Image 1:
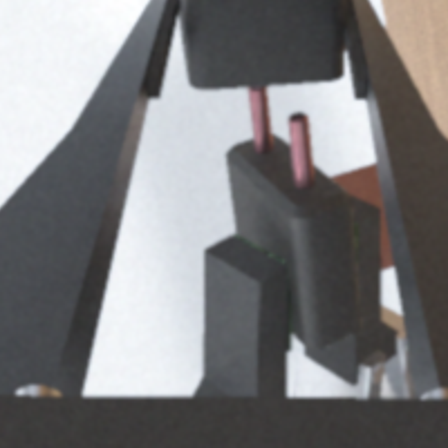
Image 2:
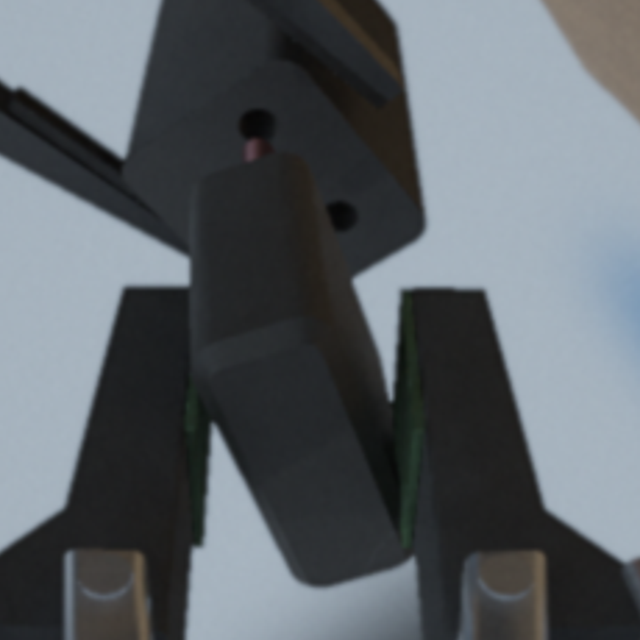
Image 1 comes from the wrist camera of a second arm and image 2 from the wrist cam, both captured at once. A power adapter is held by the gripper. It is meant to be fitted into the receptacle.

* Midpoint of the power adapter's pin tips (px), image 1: [276, 99]
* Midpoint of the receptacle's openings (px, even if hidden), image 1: [283, 53]
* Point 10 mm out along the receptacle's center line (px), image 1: [283, 96]
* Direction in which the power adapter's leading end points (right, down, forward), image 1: [-0.11, -0.93, -0.36]
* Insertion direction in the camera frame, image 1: [-0.02, -0.94, -0.35]
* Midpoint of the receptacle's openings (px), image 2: [299, 172]
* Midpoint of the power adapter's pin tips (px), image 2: [281, 210]
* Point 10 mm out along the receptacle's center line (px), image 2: [299, 212]
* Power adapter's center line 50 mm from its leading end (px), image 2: [312, 460]
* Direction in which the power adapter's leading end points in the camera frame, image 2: [-0.08, -0.61, 0.79]
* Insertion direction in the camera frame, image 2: [-0.01, -0.65, 0.76]
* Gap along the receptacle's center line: 10 mm
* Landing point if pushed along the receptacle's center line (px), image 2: [282, 171]
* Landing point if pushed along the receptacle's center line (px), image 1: [276, 56]
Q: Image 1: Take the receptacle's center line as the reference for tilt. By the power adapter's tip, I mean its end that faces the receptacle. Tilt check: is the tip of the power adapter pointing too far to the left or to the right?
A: left
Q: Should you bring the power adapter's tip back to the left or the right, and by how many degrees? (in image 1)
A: The right, 5.2°
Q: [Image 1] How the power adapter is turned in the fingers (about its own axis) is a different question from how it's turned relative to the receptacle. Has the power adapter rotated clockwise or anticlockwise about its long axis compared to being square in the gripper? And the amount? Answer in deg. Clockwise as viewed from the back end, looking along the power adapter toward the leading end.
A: Anticlockwise, 18.8°
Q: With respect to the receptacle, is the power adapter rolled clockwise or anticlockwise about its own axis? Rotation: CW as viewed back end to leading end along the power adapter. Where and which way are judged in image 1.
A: Clockwise
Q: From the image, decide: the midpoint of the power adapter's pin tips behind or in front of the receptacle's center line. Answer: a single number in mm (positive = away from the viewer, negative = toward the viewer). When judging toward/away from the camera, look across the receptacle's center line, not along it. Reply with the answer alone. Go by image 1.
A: -2
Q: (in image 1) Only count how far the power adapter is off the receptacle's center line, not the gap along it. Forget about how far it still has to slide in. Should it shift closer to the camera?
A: No
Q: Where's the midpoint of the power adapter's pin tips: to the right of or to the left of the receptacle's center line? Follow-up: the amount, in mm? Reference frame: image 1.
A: Left, 2 mm
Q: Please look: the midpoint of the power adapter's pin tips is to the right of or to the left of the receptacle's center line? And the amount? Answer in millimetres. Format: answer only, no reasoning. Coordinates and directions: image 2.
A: Left, 2 mm
